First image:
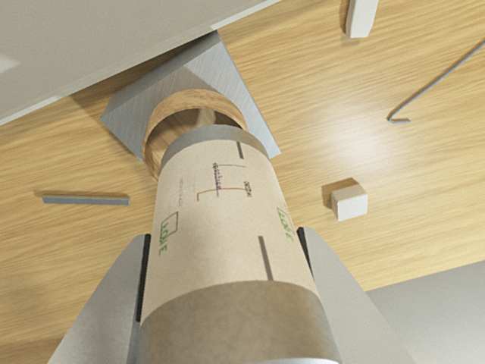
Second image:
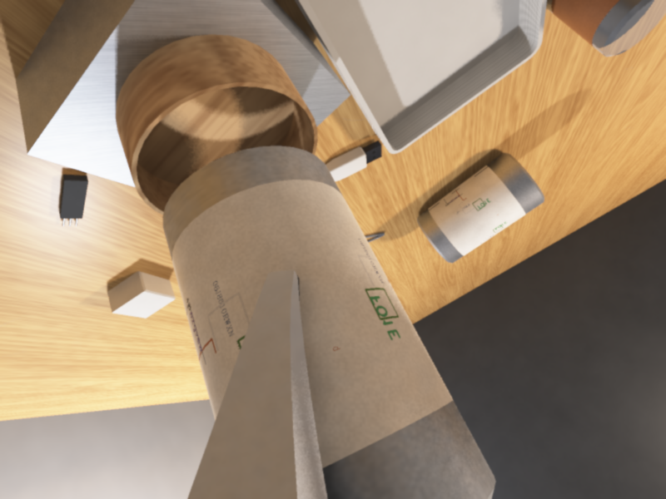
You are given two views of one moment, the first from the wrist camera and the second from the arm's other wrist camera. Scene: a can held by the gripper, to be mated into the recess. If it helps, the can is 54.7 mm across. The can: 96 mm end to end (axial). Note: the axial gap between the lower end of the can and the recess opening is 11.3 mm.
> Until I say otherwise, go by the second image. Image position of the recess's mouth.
(233, 164)
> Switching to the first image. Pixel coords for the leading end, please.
(216, 170)
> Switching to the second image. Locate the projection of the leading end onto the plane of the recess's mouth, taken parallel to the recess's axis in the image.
(239, 180)
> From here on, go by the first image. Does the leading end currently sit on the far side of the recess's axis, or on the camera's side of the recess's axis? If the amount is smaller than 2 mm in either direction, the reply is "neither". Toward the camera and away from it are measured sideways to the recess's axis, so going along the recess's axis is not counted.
neither
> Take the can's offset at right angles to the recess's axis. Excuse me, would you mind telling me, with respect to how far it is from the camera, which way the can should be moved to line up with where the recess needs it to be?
Nearer the camera
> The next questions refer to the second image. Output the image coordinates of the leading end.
(251, 205)
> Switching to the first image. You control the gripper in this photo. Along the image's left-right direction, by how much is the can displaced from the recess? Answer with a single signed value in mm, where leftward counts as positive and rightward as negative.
-7.9 mm
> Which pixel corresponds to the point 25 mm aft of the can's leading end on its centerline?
(220, 205)
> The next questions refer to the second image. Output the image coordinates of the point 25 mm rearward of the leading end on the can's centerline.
(277, 270)
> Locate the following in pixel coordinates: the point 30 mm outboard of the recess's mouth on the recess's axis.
(268, 239)
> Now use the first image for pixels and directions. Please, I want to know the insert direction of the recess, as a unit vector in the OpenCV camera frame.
[-0.15, -0.62, 0.77]
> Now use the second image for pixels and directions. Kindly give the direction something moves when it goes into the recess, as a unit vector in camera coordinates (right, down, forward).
[-0.44, -0.80, 0.41]
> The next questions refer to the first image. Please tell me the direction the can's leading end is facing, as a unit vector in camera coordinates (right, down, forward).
[-0.14, -0.66, 0.74]
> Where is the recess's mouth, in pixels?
(199, 157)
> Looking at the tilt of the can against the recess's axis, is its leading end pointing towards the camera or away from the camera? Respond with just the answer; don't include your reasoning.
towards
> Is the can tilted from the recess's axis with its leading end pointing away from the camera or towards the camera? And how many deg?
2° towards
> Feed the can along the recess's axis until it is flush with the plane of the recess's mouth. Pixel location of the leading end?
(214, 157)
